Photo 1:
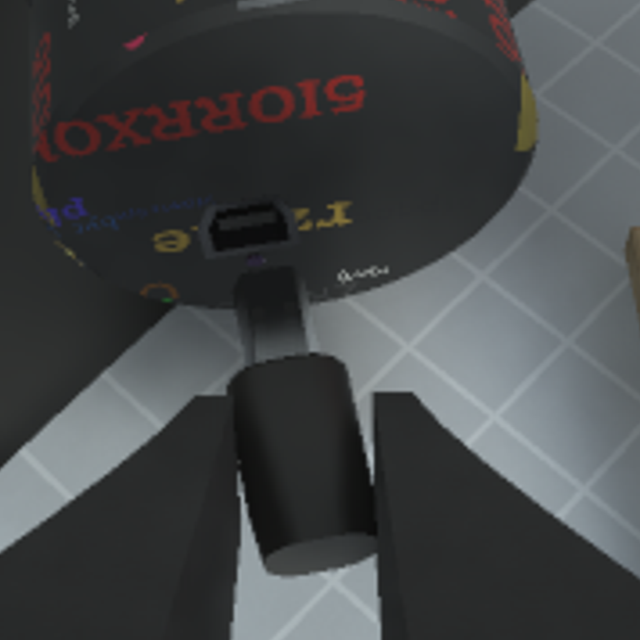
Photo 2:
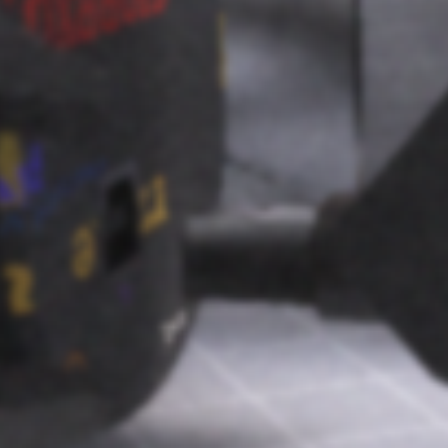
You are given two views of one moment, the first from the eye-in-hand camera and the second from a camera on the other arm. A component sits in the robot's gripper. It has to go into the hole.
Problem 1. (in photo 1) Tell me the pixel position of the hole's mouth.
(247, 226)

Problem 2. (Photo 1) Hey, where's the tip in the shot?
(267, 285)

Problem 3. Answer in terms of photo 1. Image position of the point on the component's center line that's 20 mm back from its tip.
(299, 446)

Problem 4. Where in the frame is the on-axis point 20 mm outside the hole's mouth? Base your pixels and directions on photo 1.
(269, 383)

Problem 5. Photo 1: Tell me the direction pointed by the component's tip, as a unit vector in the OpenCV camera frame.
[-0.20, -0.91, 0.36]

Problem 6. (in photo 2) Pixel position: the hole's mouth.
(120, 222)

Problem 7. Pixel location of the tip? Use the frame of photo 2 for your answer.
(194, 249)

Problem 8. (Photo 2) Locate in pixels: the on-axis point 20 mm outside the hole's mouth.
(336, 233)

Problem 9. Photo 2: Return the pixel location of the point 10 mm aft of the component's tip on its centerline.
(303, 254)

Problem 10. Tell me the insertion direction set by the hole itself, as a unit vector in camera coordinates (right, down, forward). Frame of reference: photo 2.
[-0.92, -0.05, 0.40]

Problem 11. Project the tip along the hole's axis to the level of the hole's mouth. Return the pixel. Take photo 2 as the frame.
(126, 245)

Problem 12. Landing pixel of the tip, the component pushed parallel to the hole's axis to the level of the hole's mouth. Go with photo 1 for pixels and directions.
(260, 237)

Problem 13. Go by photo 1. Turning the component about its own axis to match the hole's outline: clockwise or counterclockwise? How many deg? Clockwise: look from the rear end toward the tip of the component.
3° counterclockwise

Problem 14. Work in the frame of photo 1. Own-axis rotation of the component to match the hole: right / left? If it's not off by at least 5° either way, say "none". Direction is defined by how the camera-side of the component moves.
none

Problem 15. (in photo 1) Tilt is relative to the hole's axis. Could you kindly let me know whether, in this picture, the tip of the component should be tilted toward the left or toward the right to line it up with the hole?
The tip should be tilted toward the right.

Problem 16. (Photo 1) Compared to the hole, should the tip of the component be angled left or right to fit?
Right.

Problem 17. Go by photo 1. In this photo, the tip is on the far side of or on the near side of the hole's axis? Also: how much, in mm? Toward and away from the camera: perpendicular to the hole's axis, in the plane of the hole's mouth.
2.5 mm to the far side

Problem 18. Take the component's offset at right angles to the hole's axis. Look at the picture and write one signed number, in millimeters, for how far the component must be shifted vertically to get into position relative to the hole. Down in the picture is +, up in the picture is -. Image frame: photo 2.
-2.1 mm

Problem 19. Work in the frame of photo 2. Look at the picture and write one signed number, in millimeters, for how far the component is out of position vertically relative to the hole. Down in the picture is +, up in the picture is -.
+2.1 mm
